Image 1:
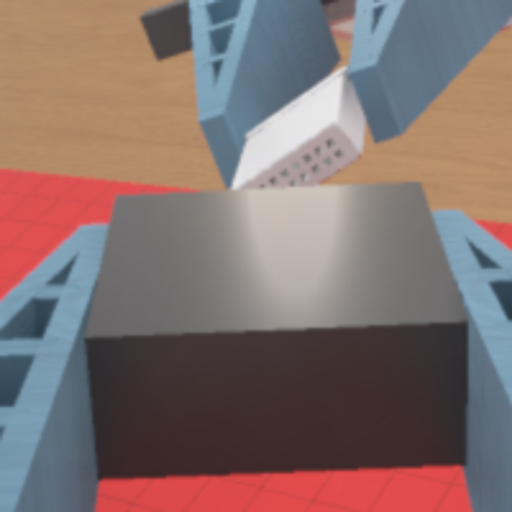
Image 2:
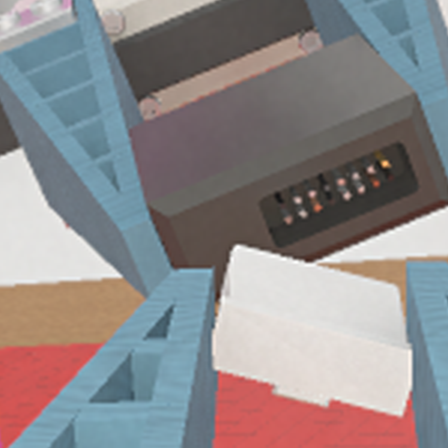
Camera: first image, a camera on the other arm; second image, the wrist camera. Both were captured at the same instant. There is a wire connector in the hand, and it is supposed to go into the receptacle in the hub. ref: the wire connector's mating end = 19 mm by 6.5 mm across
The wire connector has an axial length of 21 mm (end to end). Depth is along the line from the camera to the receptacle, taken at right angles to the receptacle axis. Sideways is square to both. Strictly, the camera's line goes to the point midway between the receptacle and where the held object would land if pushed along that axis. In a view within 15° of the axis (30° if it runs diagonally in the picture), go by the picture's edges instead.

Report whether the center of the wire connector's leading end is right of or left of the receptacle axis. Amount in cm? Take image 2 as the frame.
0.86 cm left

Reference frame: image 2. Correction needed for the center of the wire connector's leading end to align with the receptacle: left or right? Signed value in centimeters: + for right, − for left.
0.86

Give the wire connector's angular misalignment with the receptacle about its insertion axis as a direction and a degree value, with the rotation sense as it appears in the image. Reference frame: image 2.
clockwise 36 deg

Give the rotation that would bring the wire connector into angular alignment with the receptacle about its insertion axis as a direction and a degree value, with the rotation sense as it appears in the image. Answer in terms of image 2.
anticlockwise 36 deg

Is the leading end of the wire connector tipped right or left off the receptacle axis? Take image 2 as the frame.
Right

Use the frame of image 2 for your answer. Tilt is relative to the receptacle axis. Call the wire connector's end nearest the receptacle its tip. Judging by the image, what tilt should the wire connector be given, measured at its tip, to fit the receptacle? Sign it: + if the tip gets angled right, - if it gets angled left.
-7°

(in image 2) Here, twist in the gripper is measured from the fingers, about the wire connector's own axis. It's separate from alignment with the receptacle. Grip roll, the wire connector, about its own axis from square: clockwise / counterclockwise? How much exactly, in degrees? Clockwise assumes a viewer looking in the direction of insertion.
17 degrees clockwise

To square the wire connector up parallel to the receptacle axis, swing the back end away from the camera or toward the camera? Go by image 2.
Away

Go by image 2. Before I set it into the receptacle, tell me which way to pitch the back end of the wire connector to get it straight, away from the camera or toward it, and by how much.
Away from the camera by 5°

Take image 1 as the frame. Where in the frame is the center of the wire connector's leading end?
(294, 175)

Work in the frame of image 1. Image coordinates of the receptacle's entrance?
(233, 244)

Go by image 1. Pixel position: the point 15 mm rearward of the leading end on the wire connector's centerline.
(304, 133)

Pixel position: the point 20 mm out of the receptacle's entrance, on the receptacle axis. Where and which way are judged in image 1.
(233, 187)

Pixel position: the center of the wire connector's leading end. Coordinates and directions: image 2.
(309, 291)

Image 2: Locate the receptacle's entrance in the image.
(339, 195)

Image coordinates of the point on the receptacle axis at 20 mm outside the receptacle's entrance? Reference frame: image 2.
(371, 245)

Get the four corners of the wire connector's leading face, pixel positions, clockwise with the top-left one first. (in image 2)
(234, 243), (399, 285), (383, 338), (219, 296)

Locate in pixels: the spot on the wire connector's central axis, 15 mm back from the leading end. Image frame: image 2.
(311, 339)

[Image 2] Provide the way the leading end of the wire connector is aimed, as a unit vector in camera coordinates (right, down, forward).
[0.03, -0.28, 0.96]

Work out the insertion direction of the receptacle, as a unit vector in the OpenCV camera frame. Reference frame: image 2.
[-0.13, -0.30, 0.95]

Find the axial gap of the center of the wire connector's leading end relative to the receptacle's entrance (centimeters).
2.45

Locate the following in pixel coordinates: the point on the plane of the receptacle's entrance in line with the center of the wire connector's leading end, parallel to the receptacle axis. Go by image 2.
(276, 224)

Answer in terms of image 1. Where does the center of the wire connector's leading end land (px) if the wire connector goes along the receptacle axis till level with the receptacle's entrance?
(303, 244)

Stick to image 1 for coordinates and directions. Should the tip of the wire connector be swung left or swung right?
It should be swung right.
